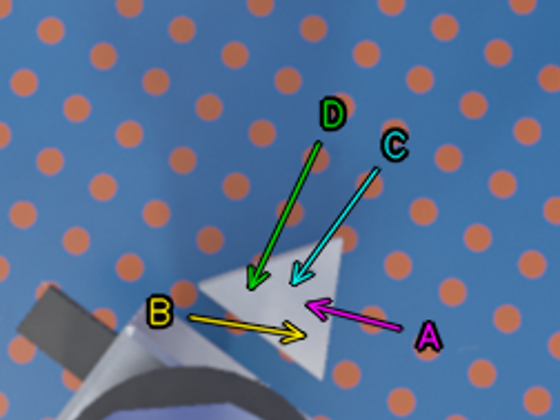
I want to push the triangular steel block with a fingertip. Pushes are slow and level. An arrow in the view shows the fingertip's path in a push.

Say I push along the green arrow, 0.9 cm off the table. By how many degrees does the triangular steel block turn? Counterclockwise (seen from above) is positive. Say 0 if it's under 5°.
24
